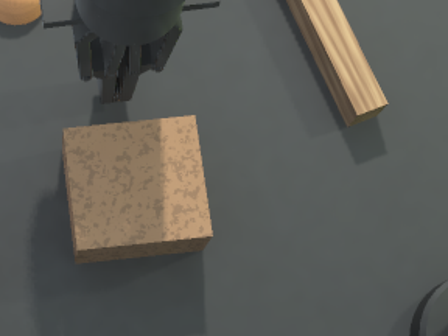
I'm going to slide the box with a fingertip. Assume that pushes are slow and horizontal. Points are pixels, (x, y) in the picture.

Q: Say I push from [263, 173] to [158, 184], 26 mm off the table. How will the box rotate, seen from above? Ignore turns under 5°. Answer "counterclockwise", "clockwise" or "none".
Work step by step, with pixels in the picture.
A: In the picture, it goes mostly left.
The center of mass is at [134, 190].
The push's line passes through the center of mass.
Pushing left, through the center of mass, slides it with almost no turn.
Answer: none
